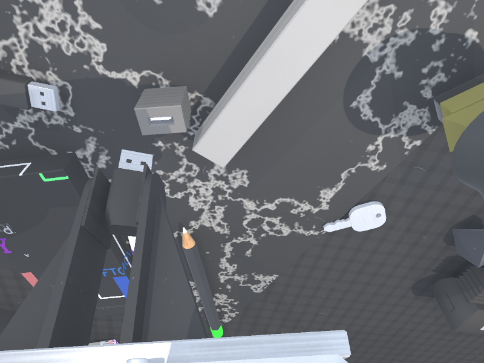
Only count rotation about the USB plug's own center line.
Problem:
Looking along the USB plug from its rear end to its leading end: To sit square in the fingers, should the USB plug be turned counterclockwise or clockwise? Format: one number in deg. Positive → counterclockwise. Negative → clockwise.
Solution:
25
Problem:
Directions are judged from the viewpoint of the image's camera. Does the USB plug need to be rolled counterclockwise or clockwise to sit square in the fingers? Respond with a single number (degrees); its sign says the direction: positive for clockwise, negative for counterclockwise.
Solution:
-25
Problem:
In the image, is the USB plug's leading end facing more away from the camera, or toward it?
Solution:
away
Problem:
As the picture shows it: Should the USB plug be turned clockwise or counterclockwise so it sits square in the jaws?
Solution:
counterclockwise
